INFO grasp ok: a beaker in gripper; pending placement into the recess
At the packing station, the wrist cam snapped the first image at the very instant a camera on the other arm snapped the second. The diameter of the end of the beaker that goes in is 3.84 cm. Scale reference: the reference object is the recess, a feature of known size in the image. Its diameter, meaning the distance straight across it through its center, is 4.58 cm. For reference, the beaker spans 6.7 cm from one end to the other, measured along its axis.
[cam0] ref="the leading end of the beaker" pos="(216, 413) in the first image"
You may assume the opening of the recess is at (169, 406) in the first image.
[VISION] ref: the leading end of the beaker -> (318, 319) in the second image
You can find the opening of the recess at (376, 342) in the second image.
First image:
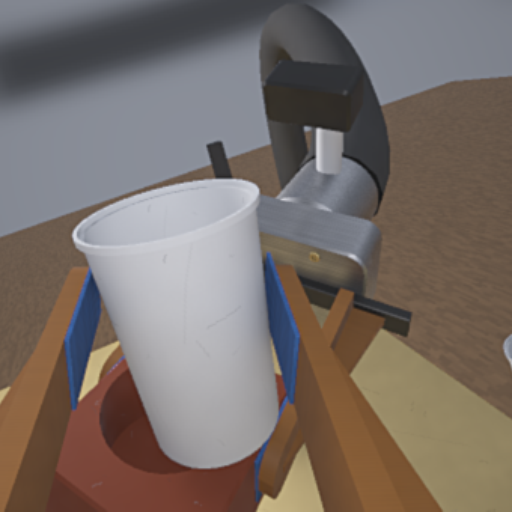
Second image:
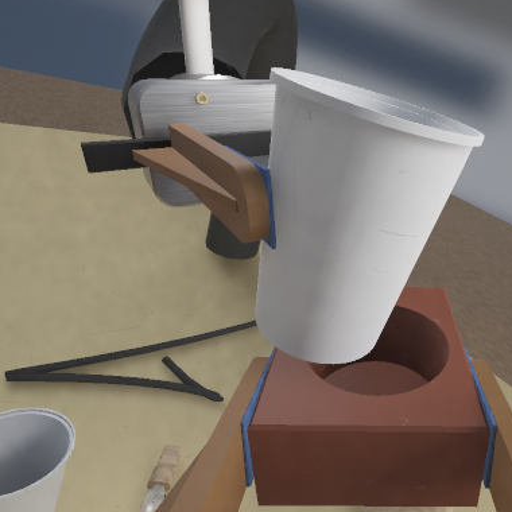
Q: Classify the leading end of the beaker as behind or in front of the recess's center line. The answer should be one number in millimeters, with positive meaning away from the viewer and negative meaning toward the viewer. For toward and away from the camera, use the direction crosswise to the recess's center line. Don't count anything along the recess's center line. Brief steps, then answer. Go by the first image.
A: The first image: tip at (216, 413), recess at (169, 406)
The second image: tip at (318, 319), recess at (376, 342)
Let g be the gap along the axis, d the offset away from the first image's camera, and s the offset to the right in the first image
s ≈ 15.3 mm
In the first image it looks -2.8 mm out along the axis: 0.67 g + 0.74 d - 0.05 s = -2.8
In the second image it looks 6.4 mm out along the axis: 0.79 g - 0.5 d - 0.34 s = 6.4
Solving: g = 8.2 mm, d = -10.2 mm
So: -10.2
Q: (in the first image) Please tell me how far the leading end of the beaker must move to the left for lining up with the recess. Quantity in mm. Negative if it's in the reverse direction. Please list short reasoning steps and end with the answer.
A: Tip at (216, 413), recess at (169, 406)
Gap along the axis ≈ 8.1 mm
Pushed straight in, it lands at (216, 433)
Its miss has a component of 47.0 px to the right
Scale that way ≈ 3.08 px/mm
Offset = 47.0 / 3.08 = 15.3 mm
So: 15.3
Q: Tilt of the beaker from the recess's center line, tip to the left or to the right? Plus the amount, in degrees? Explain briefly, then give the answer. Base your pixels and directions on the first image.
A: Tip at (216, 413)
50 mm back along its center line: (180, 263)
If it were straight, that would be at (219, 273)
The difference has a component of 39.0 px to the left
At about 3.54 px/mm, that's 39.0 / 3.54 = 11.0 mm
Its rear end leans asin(11.0 / 50) = 13° that way, so its tip points to the right
So: Right, 13°
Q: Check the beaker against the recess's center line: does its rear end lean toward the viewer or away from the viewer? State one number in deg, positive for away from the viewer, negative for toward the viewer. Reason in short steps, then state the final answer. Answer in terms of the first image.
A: If it were straight, the beaker would be seen about 42° from end-on
It's seen about 51° from end-on
Its rear end leans 51 - 42 = 9° away from the viewer, so its tip points toward the viewer
So: 9
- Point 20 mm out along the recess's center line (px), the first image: (168, 358)
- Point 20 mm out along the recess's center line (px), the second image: (378, 287)
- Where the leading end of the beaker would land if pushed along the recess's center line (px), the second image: (319, 341)
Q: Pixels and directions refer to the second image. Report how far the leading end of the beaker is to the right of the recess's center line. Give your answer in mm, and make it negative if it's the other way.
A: -18.3
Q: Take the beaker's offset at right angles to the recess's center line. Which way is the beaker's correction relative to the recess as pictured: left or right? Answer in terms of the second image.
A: Right
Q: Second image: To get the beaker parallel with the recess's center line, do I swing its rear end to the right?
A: No
